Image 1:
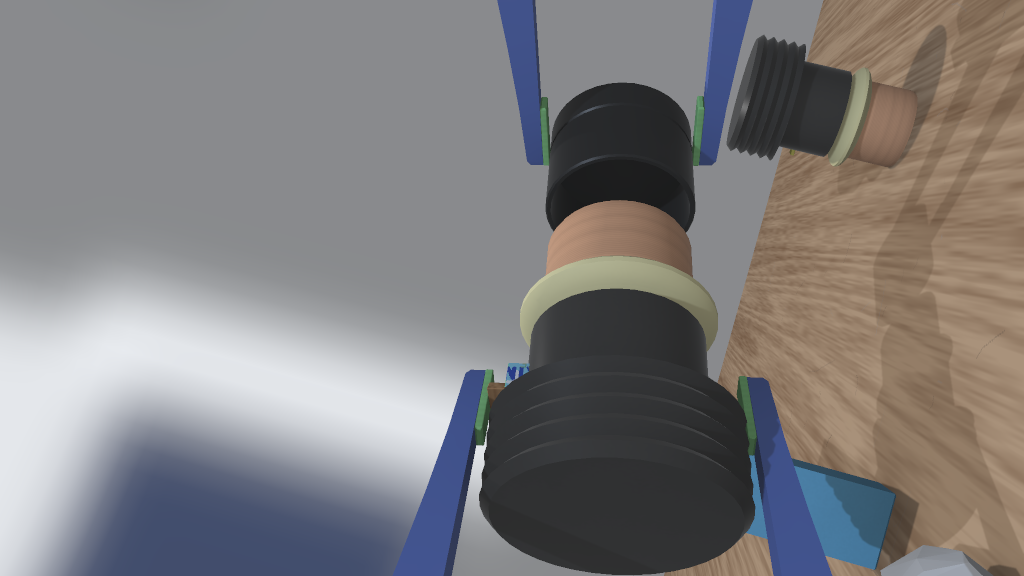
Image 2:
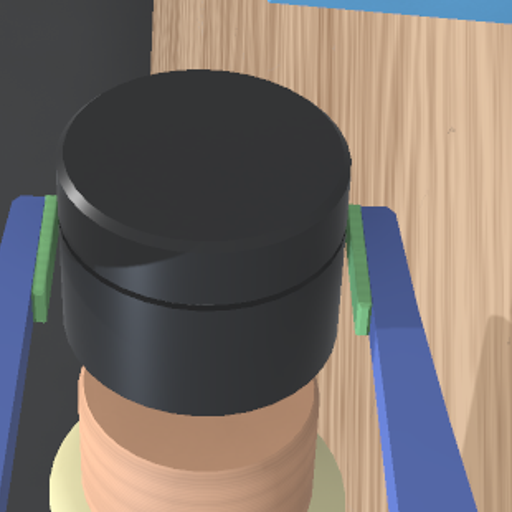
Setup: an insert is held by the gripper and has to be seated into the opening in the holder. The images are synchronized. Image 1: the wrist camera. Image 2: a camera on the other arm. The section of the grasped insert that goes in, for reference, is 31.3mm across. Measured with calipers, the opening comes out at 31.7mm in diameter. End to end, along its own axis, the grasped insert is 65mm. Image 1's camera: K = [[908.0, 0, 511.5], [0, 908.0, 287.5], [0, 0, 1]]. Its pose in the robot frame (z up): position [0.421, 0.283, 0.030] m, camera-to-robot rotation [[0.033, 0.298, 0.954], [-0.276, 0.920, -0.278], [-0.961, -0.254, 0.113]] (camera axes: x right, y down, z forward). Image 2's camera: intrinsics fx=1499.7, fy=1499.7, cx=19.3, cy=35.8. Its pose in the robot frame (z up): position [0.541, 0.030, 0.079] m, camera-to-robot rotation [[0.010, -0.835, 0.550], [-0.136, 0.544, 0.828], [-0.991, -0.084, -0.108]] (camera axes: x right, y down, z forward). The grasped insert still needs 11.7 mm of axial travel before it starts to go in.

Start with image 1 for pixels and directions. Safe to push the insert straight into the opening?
Yes. It's lined up and straight, so push it straight in.
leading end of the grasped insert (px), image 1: (619, 249)
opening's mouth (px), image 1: (619, 211)
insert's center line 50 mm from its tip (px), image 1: (615, 446)
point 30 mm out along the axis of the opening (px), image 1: (618, 313)
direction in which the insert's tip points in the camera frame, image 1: [0.09, -0.76, 0.65]
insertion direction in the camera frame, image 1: [0.09, -0.76, 0.65]
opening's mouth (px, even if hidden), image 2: (199, 315)
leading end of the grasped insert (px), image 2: (197, 380)
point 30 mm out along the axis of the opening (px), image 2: (196, 475)
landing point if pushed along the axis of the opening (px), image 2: (199, 315)
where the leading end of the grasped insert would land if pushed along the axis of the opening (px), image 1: (619, 211)
